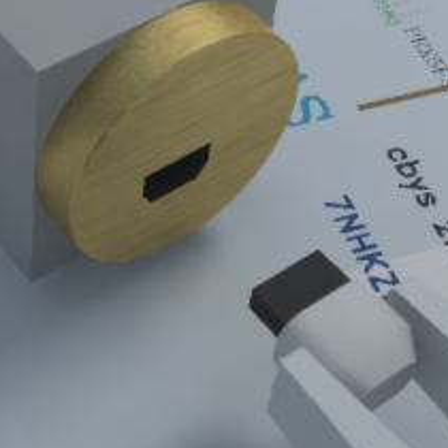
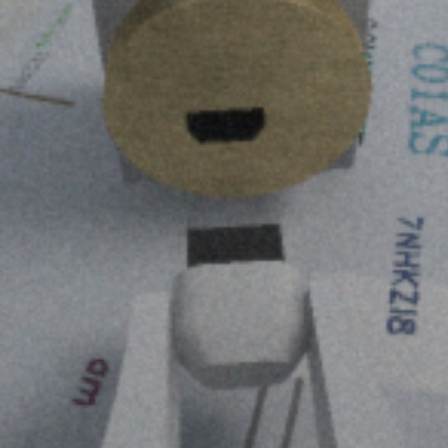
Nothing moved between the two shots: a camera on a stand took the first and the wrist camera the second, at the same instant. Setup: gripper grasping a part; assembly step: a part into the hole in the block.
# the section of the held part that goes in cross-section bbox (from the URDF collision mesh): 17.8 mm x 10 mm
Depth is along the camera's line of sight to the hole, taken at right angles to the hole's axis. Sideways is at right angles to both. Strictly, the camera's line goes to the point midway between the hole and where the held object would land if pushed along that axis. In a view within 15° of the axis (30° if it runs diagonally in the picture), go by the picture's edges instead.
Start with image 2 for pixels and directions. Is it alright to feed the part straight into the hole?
Yes. It's lined up and straight, so slide it straight in.
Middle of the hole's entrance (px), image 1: (176, 175)
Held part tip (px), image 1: (281, 283)
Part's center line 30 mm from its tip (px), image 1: (386, 390)
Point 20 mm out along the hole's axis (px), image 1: (236, 236)
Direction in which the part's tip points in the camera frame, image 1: [-0.60, -0.59, 0.55]
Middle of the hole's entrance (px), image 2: (225, 126)
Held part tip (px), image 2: (234, 241)
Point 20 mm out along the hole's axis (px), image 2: (230, 189)
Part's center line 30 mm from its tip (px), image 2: (244, 375)
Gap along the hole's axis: 34.3 mm
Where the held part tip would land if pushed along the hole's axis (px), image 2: (225, 125)
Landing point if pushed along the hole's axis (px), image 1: (176, 174)
